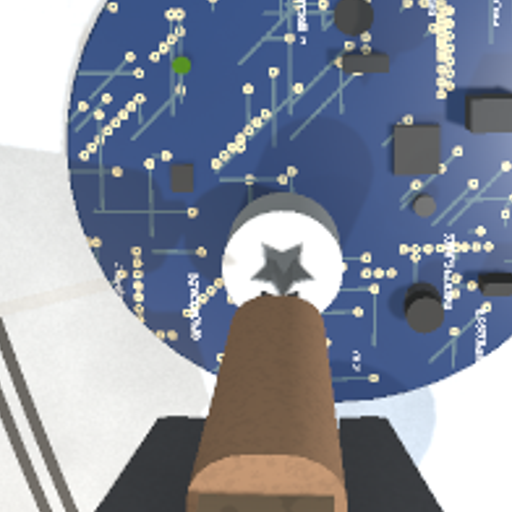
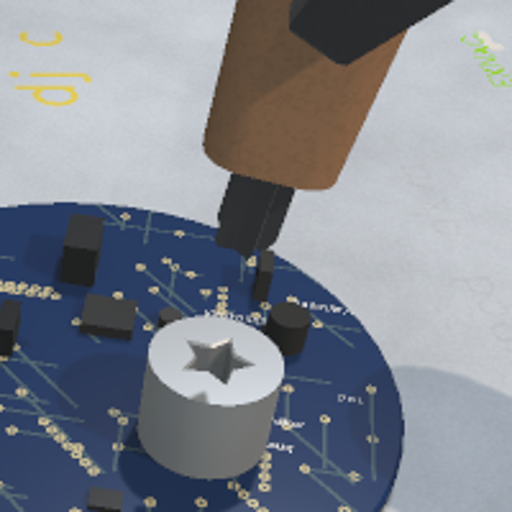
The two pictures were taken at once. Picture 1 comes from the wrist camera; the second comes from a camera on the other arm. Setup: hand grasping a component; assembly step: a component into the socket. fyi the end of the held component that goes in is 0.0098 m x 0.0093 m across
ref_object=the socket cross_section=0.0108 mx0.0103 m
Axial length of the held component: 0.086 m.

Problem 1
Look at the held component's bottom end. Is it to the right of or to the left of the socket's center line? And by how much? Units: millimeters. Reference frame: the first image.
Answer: 0.0 mm
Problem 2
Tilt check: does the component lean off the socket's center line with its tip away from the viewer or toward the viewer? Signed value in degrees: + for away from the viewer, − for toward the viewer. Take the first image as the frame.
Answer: -7
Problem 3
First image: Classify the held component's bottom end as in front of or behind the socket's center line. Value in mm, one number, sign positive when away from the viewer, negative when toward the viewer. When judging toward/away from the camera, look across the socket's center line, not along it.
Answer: 0.1
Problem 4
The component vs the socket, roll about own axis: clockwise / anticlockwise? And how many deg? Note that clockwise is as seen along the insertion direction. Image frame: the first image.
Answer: 0°
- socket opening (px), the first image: [282, 269]
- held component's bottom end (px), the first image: [280, 310]
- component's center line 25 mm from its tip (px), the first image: [276, 386]
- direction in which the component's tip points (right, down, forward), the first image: [0.03, -0.15, 0.99]
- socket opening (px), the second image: [216, 359]
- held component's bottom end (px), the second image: [239, 242]
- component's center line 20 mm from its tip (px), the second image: [279, 129]
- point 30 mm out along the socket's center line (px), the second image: [246, 204]
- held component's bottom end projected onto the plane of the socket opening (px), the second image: [217, 359]
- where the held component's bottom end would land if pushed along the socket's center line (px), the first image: [282, 269]
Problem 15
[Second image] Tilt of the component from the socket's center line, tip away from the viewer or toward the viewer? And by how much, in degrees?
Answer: 0°
